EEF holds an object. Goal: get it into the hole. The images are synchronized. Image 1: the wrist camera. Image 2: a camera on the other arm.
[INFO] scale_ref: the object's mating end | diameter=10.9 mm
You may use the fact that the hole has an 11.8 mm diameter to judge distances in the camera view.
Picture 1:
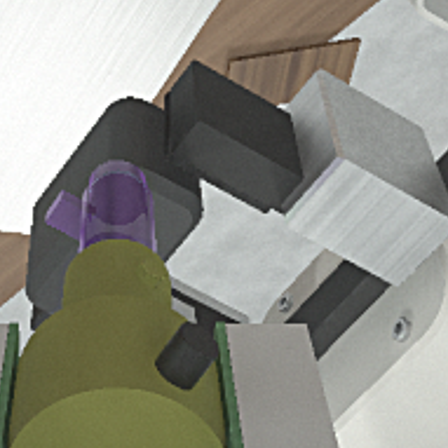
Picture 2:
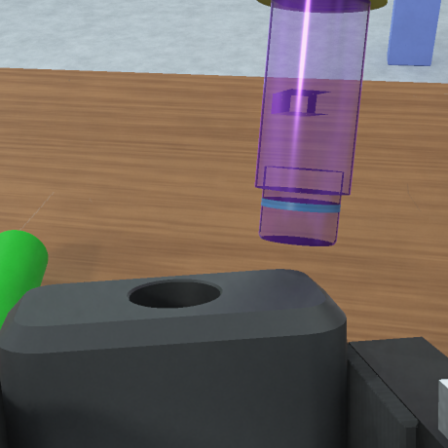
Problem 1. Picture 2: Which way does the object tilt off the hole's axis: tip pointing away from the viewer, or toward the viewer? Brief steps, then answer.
If it were straight, the object would be seen about 76° from end-on
It's seen about 83° from end-on
Its back end leans 83 - 76 = 7° away from the viewer, so its tip points toward the viewer
Final answer: toward
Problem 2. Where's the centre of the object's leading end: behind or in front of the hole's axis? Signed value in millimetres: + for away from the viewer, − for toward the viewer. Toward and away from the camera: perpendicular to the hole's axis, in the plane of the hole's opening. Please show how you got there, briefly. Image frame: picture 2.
Picture 2: tip at x=297, y=240, hole at x=174, y=292
Picture 1: tip at x=117, y=184, hole at x=111, y=255
Let g be the gap along the axis, d the offset away from picture 2's camera, and s the offset to the right in picture 2
s ≈ 16.6 mm
In picture 2 it looks 6.4 mm out along the axis: 0.95 g + 0.3 d - 0.03 s = 6.4
In picture 1 it looks 1.2 mm across the axis (right is positive): -0.77 d + 0.64 s = 1.2
Solving: g = 3.4 mm, d = 12.2 mm
Final answer: 12.2
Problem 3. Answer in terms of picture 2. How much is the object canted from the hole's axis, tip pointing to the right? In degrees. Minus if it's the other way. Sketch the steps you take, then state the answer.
Tip at x=297, y=240
30 mm back along its center line: x=318, y=22
If it were straight, that would be at x=293, y=19
The difference has a component of 27.9 px to the right
At about 7.63 px/mm, that's 27.9 / 7.63 = 3.7 mm
Its back end leans asin(3.7 / 30) = 7° that way, so its tip points to the left
Final answer: -7
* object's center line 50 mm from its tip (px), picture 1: x=117, y=355
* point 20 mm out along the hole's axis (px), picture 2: x=165, y=137
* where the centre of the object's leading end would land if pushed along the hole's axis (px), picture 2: x=297, y=263
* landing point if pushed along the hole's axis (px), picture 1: x=117, y=173
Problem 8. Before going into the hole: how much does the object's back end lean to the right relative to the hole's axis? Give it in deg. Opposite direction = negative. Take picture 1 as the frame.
0
